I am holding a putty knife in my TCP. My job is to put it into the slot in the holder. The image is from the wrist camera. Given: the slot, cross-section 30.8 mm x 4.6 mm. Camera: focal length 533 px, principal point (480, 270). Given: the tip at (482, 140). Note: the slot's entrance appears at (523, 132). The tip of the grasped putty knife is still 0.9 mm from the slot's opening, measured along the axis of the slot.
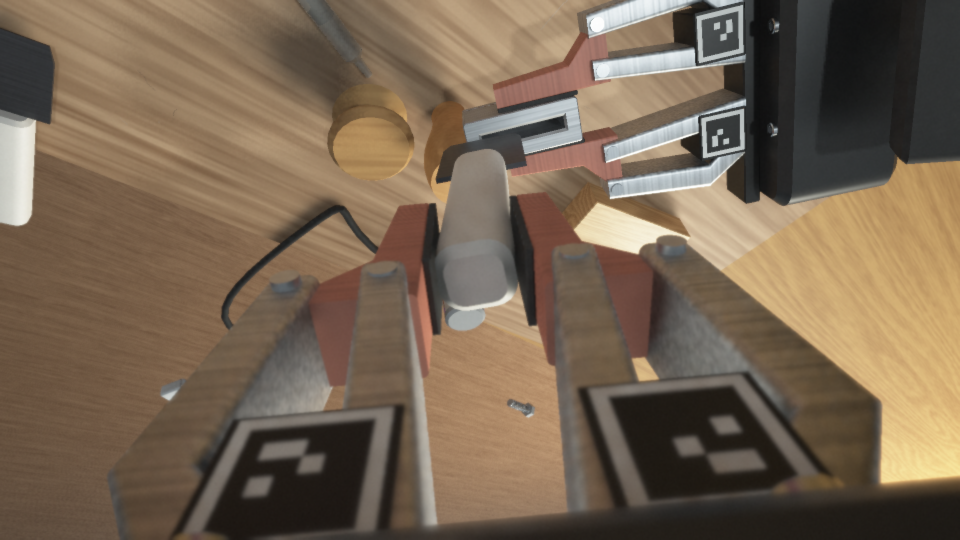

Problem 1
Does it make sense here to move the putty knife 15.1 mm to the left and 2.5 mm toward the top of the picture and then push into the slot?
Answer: Not yet. That move goes the wrong way. Swing the putty knife's rear end 3° to the right, pivoting on its tip. Shift the putty knife 15.1 mm to the right and 2.5 mm toward the top of the picture. Then slide it straight in.
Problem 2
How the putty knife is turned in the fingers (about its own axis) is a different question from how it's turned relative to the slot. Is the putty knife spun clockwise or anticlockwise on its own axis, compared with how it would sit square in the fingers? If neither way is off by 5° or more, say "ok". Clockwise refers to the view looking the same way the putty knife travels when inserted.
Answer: Anticlockwise
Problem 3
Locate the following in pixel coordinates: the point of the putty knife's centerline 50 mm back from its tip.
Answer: (480, 182)
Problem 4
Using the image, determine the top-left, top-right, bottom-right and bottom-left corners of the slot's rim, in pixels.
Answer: (481, 136), (563, 116), (565, 128), (484, 148)
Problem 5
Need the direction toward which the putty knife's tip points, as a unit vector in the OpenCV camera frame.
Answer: [0.02, -0.46, 0.89]
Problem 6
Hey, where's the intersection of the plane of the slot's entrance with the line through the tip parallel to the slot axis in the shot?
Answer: (482, 139)
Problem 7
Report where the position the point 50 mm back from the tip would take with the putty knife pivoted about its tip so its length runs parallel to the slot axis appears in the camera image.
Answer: (490, 179)
